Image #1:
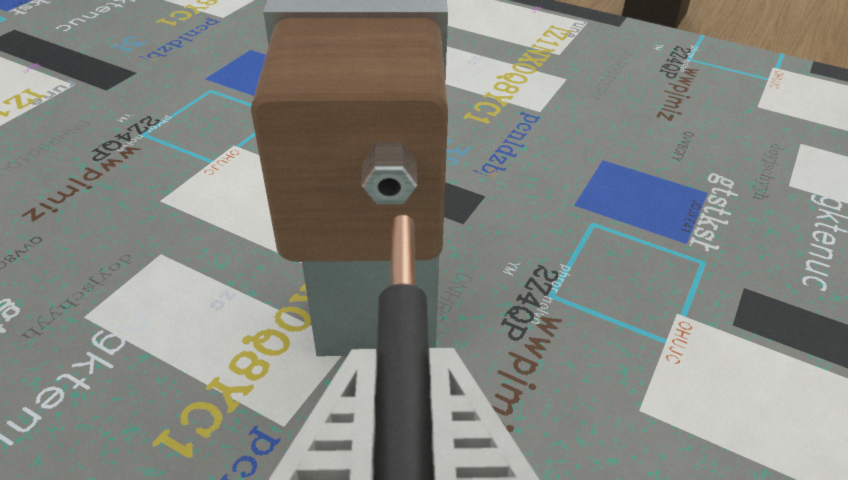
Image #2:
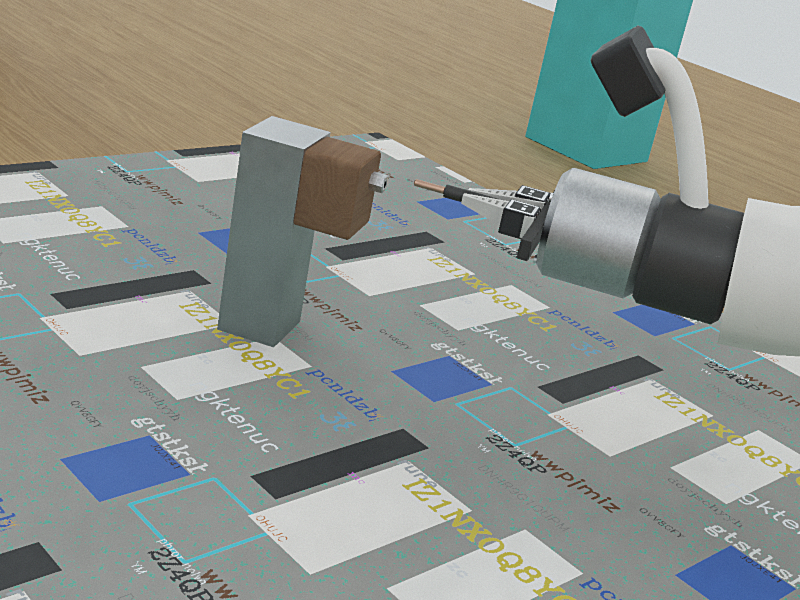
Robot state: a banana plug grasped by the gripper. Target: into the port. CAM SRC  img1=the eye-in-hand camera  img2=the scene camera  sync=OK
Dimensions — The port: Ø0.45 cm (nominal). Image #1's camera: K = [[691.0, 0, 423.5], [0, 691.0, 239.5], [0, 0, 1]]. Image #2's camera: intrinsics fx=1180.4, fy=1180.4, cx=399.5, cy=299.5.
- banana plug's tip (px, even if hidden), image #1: (402, 221)
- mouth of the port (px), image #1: (389, 187)
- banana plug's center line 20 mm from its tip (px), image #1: (402, 310)
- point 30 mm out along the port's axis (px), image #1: (387, 303)
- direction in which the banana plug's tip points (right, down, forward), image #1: [-0.03, -0.68, 0.73]
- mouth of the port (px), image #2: (385, 184)
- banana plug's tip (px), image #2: (414, 182)
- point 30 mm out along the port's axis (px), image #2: (436, 198)
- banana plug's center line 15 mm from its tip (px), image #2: (440, 189)
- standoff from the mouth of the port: 15.7 mm
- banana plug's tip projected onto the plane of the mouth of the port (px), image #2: (388, 174)
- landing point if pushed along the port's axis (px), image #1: (402, 166)
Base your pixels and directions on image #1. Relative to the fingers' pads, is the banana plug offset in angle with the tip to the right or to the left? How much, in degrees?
0°
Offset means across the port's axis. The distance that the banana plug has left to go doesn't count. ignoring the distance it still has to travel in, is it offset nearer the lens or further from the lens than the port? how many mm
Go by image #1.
nearer the lens, 5.0 mm
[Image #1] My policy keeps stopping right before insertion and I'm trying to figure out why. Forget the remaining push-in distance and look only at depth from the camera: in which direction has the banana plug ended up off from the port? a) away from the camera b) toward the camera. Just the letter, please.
b
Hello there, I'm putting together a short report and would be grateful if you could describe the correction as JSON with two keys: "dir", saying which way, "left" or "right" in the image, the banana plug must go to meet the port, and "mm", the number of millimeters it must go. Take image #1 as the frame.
{"dir": "left", "mm": 2.4}
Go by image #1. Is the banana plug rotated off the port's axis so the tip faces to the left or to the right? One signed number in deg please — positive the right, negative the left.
0
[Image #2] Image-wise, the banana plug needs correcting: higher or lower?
Lower
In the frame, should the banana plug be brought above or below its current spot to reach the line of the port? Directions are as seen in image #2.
Below
